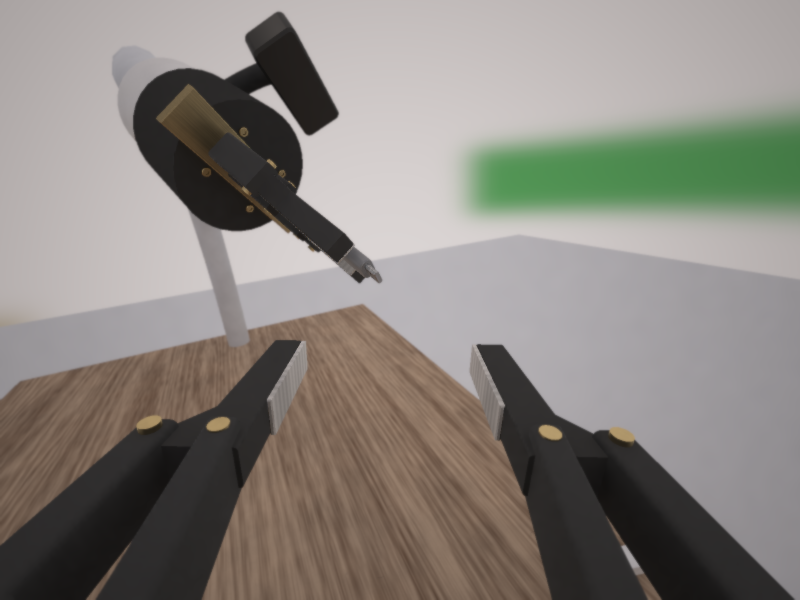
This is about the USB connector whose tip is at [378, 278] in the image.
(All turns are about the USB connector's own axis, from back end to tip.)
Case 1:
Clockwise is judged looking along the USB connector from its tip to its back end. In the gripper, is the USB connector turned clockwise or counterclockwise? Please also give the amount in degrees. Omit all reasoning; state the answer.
8° clockwise
